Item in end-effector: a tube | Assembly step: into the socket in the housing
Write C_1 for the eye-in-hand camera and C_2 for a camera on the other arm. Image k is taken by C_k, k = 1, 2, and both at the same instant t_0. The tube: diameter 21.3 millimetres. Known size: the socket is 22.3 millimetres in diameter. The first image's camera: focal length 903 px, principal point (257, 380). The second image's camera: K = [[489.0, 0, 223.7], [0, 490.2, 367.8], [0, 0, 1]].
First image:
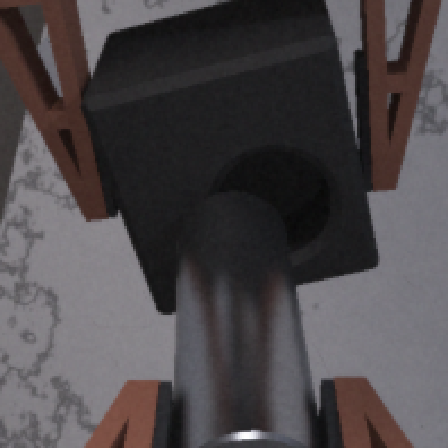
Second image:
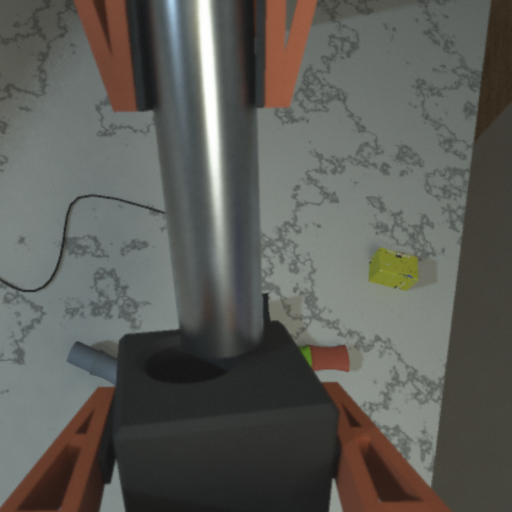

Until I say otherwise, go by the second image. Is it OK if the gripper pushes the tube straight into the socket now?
Not yet. Tilt the tube's back end 2° right, pivoting on its tip. Shift the tube 8.8 mm left and 4.3 mm closer to the camera. Then guide it straight in.
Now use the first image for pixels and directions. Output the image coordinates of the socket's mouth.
(274, 209)
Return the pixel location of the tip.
(232, 241)
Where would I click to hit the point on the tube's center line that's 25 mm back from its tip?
(237, 310)
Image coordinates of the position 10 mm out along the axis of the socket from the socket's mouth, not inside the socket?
(276, 234)
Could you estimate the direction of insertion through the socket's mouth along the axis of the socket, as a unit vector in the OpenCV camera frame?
[-0.02, -0.60, 0.80]
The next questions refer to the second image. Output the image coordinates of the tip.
(222, 338)
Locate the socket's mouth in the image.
(188, 356)
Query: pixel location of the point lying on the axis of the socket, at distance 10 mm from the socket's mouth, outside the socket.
(185, 319)
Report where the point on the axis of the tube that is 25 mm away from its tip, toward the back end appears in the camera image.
(214, 241)
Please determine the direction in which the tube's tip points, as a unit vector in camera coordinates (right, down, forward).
[0.06, 0.87, 0.49]
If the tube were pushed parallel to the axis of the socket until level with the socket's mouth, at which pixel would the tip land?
(222, 347)
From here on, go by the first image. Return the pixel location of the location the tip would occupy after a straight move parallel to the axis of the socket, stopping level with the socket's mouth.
(233, 235)
